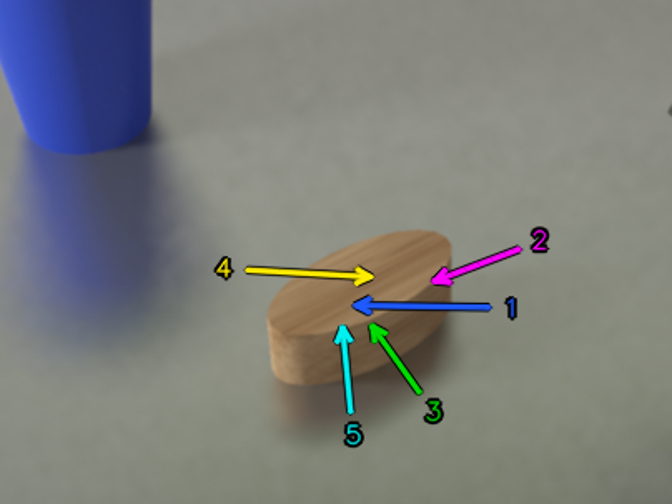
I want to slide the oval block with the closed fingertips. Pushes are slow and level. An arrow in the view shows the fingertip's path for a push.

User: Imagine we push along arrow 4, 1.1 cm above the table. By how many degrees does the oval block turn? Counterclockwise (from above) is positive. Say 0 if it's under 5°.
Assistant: -29

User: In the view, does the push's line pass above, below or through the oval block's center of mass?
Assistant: Above it

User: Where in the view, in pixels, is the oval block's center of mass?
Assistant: (362, 306)

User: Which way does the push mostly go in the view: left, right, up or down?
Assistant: right

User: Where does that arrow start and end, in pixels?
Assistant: From (247, 270) to (370, 276)
